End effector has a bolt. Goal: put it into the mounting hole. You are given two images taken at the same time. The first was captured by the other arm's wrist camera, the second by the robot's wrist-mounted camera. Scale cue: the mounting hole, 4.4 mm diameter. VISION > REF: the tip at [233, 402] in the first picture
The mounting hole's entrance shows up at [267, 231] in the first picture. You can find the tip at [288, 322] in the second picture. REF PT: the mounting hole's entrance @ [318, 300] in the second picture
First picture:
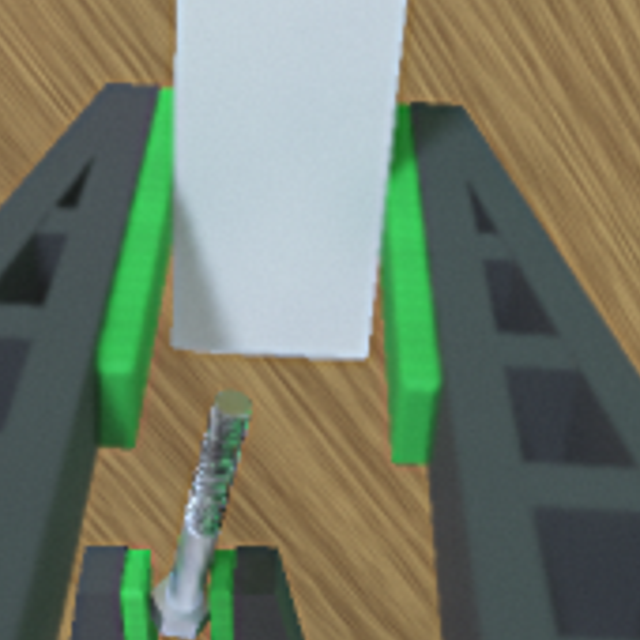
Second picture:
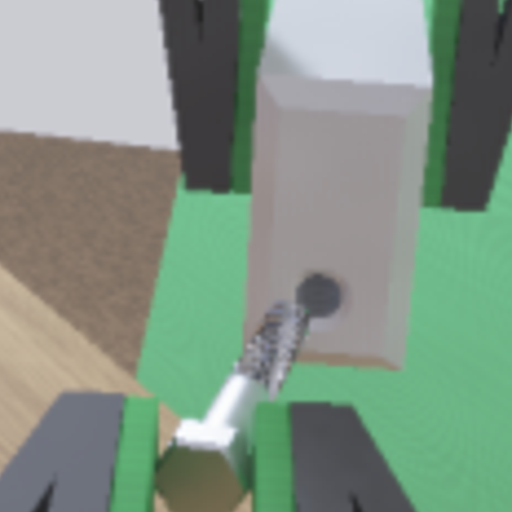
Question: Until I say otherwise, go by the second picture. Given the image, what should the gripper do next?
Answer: Swing the bolt's tail end 8.9° right, pivoting on its tip. Shift the bolt 2.4 mm right and 4.4 mm to the far side. Then slide it straight in.
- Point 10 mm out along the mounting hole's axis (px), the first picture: [262, 316]
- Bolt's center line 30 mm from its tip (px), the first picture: [180, 610]
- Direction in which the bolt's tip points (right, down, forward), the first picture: [0.22, -0.81, -0.54]
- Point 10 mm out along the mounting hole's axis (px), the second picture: [315, 341]
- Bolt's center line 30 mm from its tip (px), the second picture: [201, 478]
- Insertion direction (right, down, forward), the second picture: [0.06, -0.47, 0.88]
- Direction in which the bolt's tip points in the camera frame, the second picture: [0.21, -0.45, 0.87]
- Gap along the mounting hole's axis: 17.1 mm
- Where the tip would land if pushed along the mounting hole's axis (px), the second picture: [296, 252]
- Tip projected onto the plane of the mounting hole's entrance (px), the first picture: [239, 258]
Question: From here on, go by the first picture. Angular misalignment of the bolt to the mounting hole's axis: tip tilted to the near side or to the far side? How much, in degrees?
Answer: 0.0°
